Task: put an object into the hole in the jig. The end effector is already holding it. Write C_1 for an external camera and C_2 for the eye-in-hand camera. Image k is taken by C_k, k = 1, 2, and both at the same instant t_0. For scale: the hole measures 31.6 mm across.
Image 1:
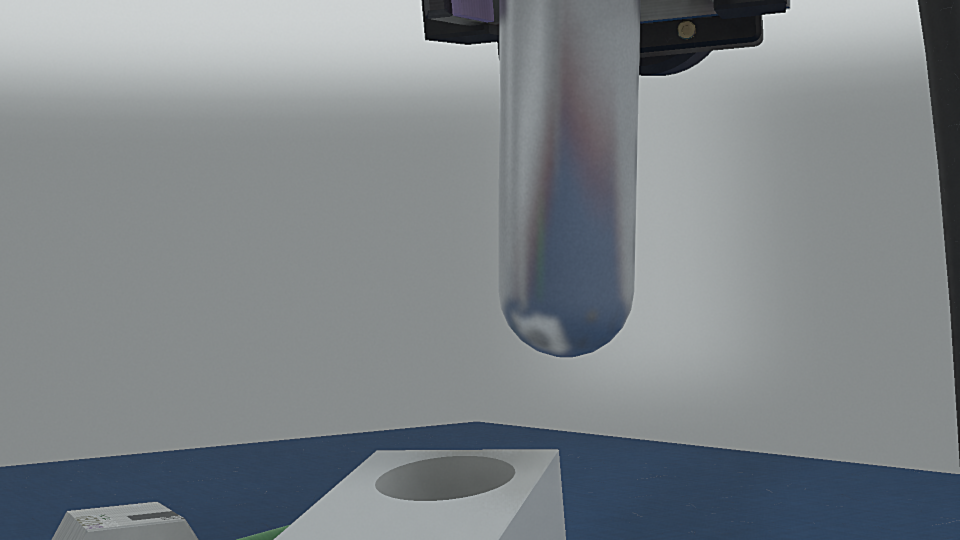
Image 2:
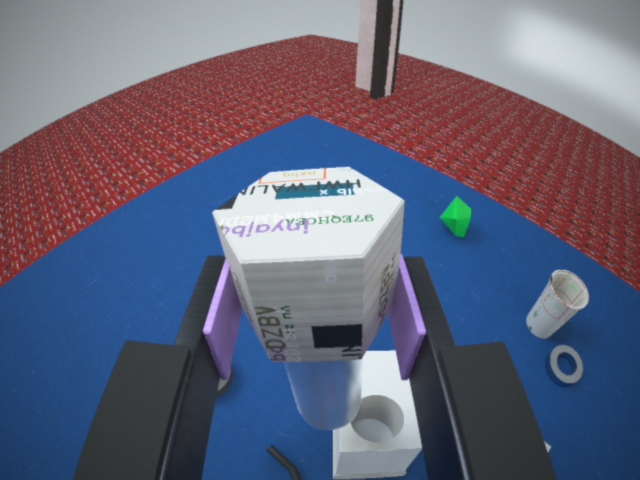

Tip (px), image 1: (565, 354)
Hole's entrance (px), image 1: (445, 477)
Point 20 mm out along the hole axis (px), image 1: (437, 390)
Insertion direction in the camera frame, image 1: [0.09, 0.99, 0.14]
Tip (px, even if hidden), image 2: (330, 411)
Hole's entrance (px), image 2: (377, 417)
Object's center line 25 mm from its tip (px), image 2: (327, 388)
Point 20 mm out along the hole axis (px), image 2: (382, 402)
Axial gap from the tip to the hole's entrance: 25 mm
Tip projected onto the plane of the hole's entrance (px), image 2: (328, 430)
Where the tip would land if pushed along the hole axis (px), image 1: (574, 465)

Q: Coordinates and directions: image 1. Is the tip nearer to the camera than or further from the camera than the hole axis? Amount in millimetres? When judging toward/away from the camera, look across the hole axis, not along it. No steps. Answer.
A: 0 mm

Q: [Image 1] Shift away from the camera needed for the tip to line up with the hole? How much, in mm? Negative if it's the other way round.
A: 0

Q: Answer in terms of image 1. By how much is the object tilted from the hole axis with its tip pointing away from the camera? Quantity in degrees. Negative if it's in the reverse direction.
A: 0

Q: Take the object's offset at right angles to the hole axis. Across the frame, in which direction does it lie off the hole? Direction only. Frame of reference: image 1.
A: right

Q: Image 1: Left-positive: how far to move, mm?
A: 29 mm
